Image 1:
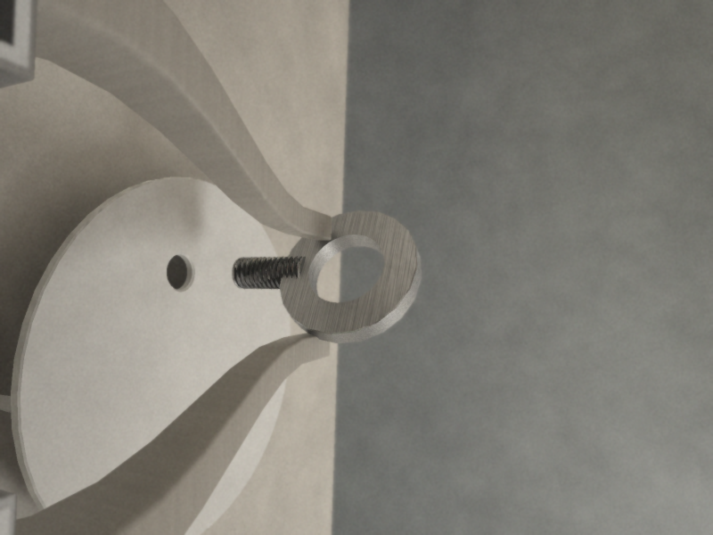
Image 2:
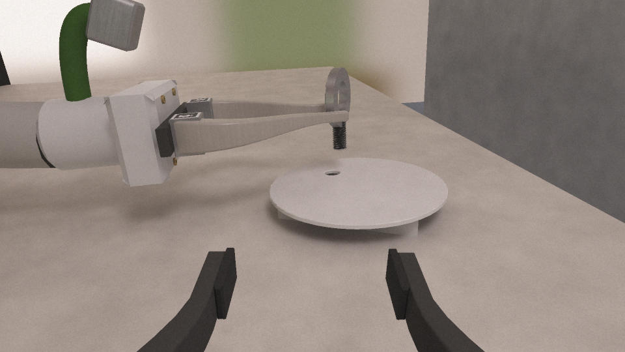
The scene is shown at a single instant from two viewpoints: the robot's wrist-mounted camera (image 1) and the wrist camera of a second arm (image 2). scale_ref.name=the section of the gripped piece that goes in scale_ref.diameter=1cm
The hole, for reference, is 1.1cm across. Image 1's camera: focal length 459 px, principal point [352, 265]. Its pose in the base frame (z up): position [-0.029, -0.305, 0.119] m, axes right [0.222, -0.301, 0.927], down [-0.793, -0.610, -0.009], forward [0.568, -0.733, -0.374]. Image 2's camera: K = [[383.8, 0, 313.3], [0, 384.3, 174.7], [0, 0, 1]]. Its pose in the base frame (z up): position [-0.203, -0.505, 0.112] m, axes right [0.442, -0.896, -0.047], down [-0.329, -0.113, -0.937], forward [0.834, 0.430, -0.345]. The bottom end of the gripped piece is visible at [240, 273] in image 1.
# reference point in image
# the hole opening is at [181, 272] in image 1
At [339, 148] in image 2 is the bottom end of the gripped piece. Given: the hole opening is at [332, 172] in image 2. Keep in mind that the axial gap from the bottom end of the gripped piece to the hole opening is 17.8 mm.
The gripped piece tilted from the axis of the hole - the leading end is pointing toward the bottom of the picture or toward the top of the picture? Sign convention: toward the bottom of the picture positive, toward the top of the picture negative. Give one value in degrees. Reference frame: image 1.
0.0
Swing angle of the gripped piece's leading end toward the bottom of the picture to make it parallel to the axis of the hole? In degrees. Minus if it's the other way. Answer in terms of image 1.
0.0
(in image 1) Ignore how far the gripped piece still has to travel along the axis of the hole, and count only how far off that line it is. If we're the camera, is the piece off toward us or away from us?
away from us
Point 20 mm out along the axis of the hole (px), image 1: [234, 271]
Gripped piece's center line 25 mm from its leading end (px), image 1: [313, 272]
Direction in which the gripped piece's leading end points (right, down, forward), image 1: [-0.93, 0.01, 0.37]
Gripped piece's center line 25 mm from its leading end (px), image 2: [338, 114]
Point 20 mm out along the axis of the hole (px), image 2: [331, 146]
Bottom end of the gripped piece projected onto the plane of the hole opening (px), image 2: [340, 171]
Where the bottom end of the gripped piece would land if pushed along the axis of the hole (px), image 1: [194, 273]
